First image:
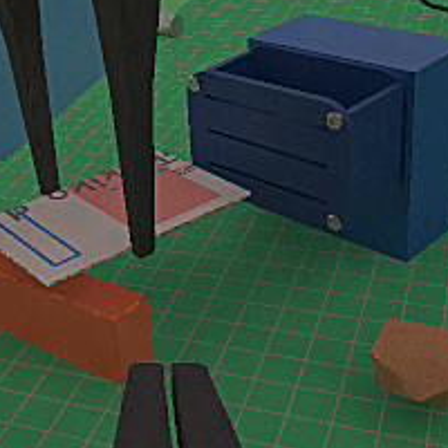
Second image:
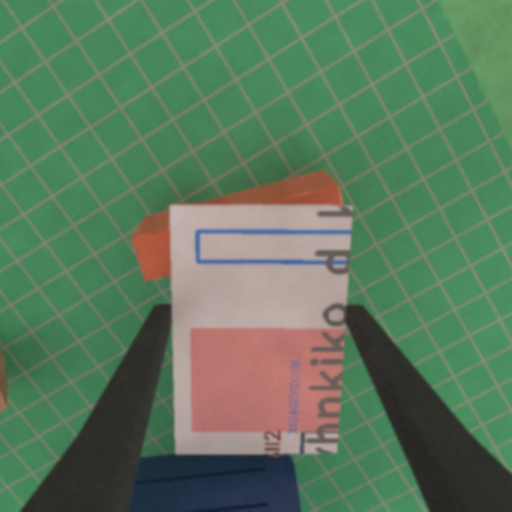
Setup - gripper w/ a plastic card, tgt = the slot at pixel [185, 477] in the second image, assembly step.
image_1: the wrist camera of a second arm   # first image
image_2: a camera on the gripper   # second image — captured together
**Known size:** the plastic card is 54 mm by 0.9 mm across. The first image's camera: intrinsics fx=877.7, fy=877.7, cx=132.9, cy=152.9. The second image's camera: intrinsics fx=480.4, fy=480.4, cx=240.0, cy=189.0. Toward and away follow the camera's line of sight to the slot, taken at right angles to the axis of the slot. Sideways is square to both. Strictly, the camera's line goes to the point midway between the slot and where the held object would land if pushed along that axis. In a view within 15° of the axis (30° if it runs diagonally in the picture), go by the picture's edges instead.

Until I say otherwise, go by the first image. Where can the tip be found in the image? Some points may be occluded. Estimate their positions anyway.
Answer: [203, 170]

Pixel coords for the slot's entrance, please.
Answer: [264, 181]

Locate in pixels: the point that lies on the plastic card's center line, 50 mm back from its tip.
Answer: [94, 216]

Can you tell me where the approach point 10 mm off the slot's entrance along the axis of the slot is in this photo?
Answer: [247, 191]

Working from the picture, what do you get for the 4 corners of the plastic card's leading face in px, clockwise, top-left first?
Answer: [162, 151], [249, 190], [249, 193], [163, 153]

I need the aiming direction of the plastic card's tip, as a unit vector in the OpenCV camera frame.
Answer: [0.81, -0.31, 0.50]

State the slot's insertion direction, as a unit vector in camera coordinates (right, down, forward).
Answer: [0.72, -0.35, 0.59]

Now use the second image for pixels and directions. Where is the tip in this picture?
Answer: [256, 453]

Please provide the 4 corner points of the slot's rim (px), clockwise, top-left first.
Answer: [109, 484], [262, 467], [263, 470], [107, 487]

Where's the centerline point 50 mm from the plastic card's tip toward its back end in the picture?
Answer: [259, 316]

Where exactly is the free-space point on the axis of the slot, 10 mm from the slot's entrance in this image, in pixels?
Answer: [181, 452]

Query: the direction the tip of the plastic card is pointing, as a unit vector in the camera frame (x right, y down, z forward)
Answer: [-0.01, 0.98, 0.22]

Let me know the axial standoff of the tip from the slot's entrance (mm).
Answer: 6.1 mm

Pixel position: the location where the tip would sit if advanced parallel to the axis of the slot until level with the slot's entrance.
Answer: [258, 468]

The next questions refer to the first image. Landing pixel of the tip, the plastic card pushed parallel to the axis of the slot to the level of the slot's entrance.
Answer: [214, 165]

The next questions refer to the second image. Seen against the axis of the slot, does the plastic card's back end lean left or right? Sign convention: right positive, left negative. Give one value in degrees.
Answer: 7.5

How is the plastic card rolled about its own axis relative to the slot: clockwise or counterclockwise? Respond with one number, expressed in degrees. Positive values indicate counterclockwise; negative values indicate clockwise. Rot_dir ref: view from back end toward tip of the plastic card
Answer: 0.7

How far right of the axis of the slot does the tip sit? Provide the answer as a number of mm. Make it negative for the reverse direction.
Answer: 24.6

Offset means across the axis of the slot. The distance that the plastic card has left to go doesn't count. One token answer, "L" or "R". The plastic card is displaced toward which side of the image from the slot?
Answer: R

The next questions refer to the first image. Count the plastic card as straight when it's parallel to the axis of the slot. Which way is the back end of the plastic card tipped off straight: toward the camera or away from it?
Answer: The back end is tipped away from the camera.

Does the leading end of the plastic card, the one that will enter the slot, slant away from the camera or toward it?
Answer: toward
